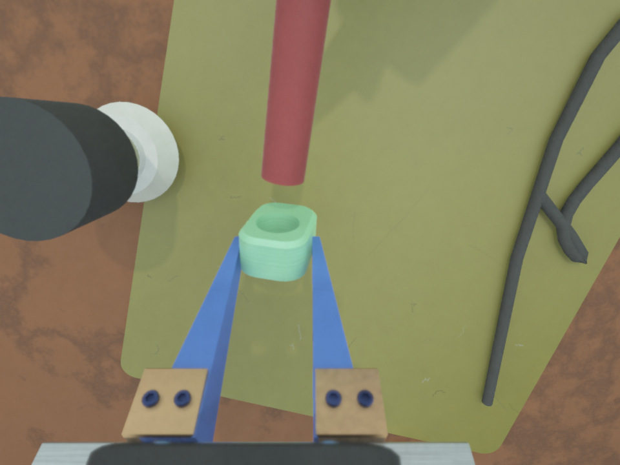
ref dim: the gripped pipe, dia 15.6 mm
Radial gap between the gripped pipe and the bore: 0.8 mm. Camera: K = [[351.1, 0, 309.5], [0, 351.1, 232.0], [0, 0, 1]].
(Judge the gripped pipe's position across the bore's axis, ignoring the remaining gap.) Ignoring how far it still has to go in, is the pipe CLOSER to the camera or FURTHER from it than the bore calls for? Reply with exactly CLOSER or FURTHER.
CLOSER

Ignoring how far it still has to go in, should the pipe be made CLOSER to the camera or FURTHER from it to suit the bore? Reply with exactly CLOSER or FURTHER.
FURTHER

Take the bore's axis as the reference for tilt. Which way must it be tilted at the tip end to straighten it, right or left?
right

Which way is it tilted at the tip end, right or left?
left
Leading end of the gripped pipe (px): [282, 177]
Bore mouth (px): [277, 222]
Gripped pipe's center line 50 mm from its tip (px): [301, 15]
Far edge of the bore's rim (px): [278, 212]
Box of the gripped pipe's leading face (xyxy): [261, 170, 304, 185]
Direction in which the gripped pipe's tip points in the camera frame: [-0.15, 0.87, 0.47]
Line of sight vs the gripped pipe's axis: 70°
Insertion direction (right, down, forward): [-0.05, 0.88, 0.48]
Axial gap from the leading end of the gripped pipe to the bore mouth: 19.1 mm
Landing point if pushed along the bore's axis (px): [282, 224]
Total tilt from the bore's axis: 6°
